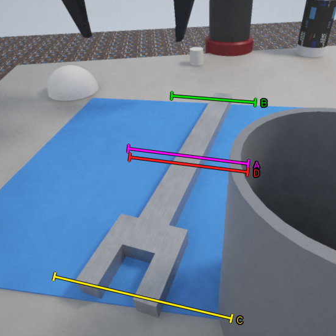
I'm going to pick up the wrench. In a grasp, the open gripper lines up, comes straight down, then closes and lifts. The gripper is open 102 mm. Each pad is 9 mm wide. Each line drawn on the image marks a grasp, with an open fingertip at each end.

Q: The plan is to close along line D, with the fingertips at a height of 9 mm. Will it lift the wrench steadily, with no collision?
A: Yes.
